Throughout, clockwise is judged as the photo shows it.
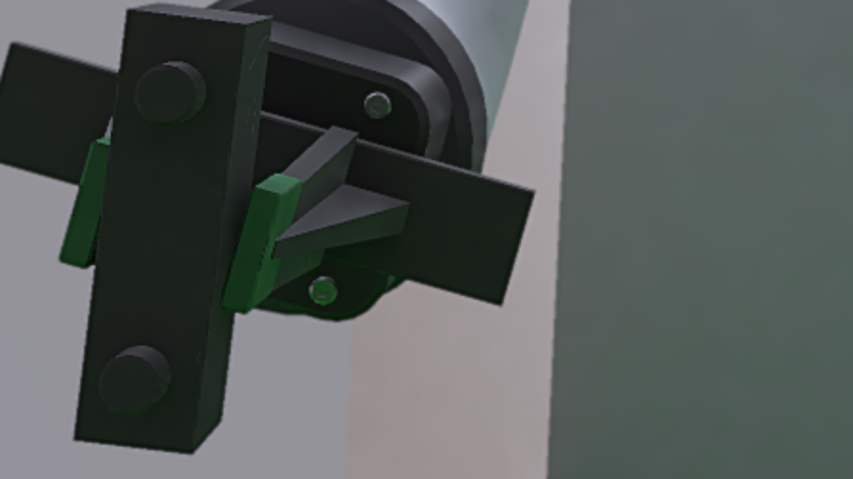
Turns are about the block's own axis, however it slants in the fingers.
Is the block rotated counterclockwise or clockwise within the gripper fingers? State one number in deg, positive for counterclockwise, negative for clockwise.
9

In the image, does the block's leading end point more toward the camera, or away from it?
toward

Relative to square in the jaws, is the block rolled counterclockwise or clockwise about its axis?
counterclockwise
